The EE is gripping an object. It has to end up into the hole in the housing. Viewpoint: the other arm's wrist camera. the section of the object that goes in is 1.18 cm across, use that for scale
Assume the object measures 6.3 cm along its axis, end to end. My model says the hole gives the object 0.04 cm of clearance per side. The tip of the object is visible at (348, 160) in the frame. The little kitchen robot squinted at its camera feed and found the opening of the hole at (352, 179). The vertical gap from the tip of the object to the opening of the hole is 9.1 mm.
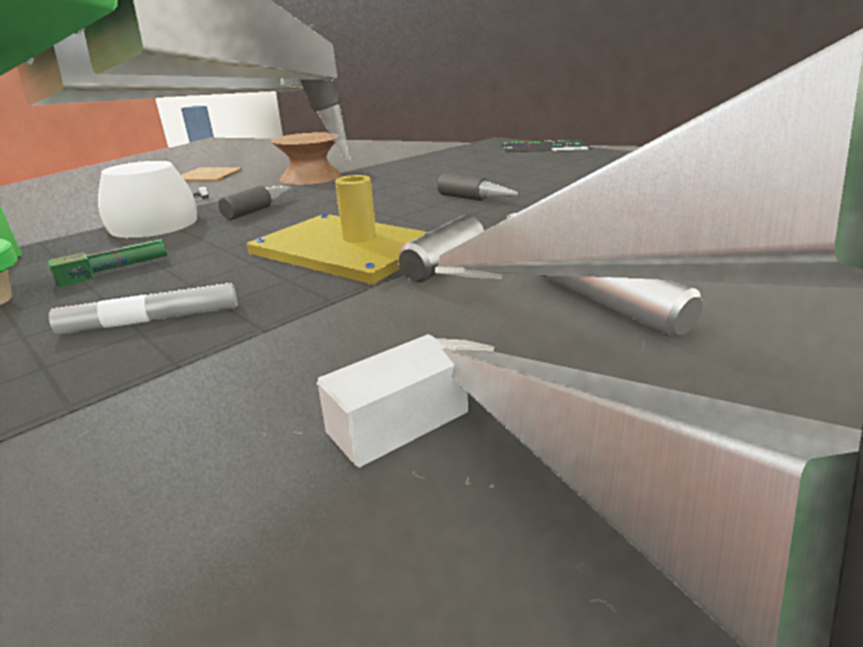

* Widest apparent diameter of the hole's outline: 24 px
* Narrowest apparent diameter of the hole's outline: 5 px
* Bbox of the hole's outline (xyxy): [340, 176, 364, 182]
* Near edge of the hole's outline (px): (353, 181)
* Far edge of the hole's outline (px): (352, 176)
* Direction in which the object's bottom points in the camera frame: [0.29, 0.82, 0.49]
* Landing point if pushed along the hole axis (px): (350, 178)
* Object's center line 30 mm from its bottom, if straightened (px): (340, 98)
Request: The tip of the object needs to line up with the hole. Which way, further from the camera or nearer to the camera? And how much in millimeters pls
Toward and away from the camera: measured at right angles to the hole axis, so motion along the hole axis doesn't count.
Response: Hard to tell from this view: probably between 5.0 mm nearer and 9.0 mm further. A closer look or another angle would help.
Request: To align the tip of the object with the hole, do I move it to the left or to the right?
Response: Right
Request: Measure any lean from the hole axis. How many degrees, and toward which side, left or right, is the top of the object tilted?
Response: 15 degrees, left
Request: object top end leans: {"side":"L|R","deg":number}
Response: {"side":"L","deg":15}
